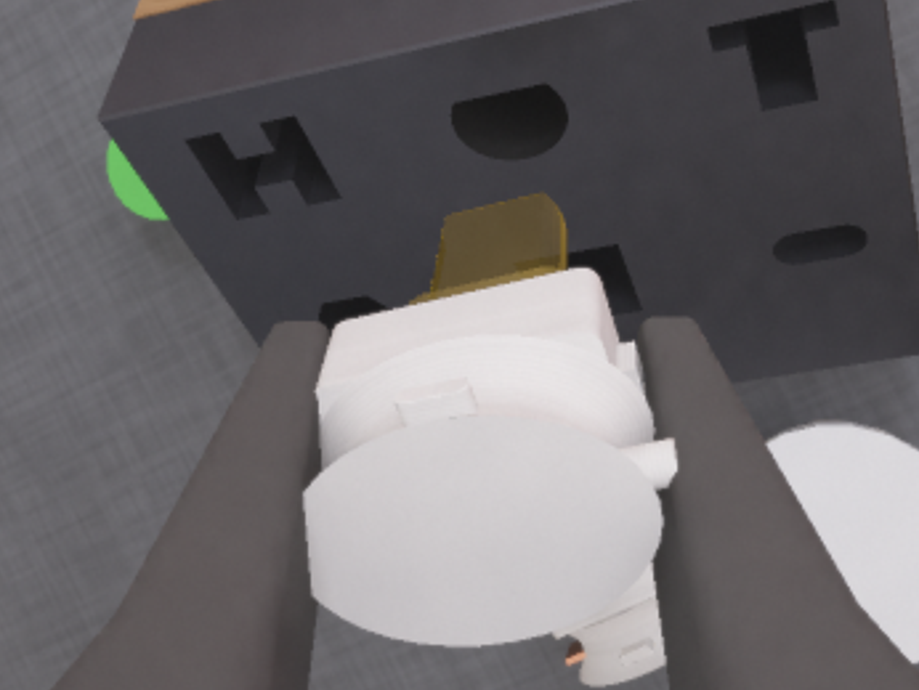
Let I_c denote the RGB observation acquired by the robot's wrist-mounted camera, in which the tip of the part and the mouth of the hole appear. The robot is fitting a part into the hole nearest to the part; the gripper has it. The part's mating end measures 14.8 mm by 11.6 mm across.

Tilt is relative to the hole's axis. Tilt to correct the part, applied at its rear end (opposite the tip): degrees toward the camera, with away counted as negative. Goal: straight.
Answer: -18°

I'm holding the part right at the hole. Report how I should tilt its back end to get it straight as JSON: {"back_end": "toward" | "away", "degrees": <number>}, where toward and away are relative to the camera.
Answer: {"back_end": "away", "degrees": 18}

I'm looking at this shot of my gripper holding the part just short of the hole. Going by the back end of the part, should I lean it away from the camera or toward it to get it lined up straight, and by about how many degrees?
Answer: Away from the camera, 18°

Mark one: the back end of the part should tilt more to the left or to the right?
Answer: right

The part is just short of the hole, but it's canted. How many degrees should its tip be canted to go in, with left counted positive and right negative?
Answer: +2°

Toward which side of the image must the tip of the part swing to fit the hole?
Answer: Left
